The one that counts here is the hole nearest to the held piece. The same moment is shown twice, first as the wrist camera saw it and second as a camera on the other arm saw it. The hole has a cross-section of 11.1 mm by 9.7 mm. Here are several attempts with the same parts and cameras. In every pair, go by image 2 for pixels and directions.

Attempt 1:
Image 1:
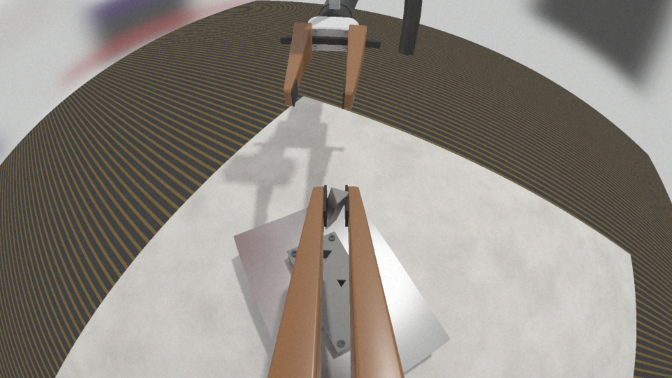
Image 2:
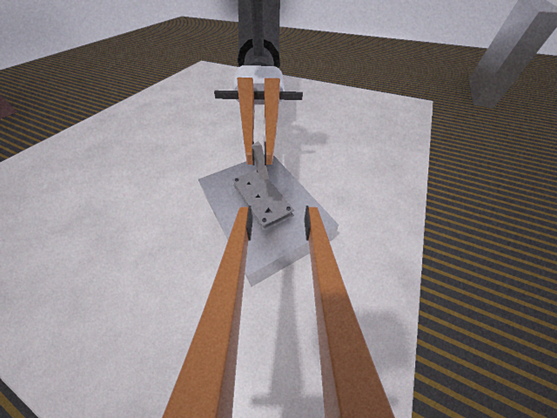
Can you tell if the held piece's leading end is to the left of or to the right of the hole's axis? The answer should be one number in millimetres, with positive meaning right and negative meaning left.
-0.8
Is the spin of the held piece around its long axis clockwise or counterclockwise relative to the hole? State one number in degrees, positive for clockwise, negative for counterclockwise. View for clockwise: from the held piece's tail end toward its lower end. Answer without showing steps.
8.4

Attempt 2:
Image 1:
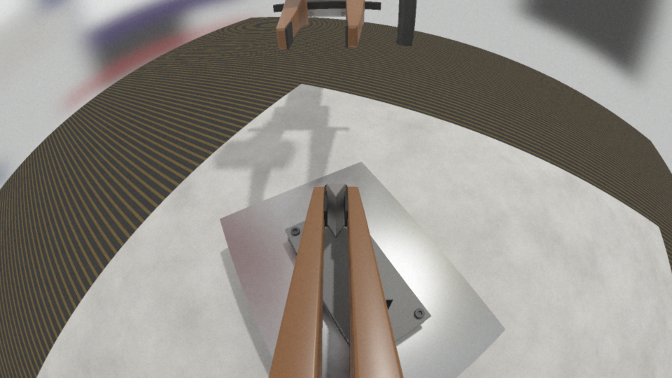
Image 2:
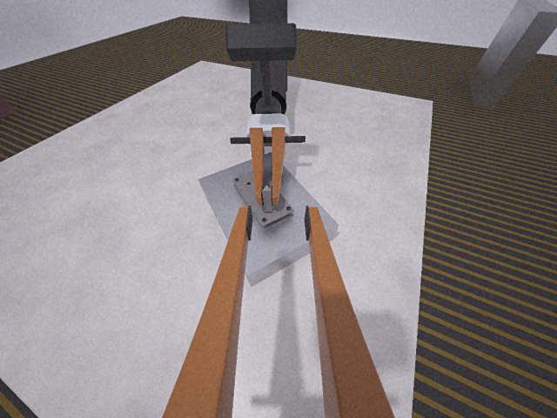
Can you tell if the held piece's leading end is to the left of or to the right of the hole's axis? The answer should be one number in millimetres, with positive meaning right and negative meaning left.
-0.1
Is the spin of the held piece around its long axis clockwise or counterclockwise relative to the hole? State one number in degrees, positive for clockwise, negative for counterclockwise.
0.0

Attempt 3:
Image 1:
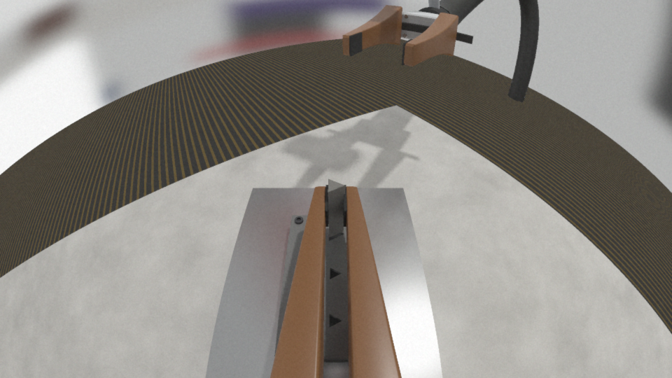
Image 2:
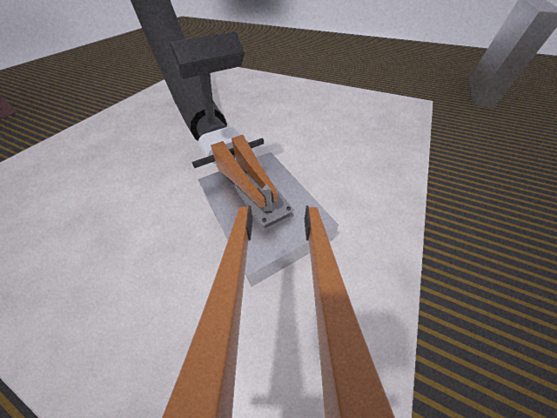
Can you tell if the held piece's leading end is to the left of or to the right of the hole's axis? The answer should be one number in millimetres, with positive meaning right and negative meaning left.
0.0
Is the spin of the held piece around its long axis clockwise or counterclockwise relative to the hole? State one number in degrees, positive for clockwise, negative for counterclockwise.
0.0

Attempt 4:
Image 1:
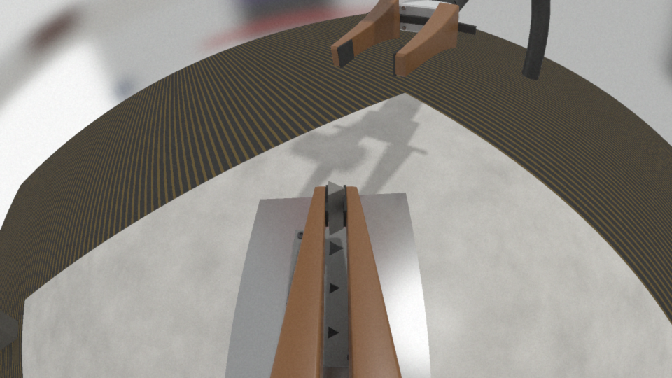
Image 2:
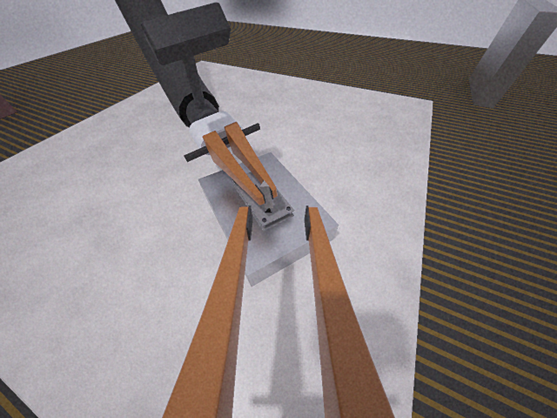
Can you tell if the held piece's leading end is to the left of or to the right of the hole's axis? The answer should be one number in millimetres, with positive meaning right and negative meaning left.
1.3
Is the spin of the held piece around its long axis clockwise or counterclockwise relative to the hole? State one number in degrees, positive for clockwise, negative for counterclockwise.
-1.3
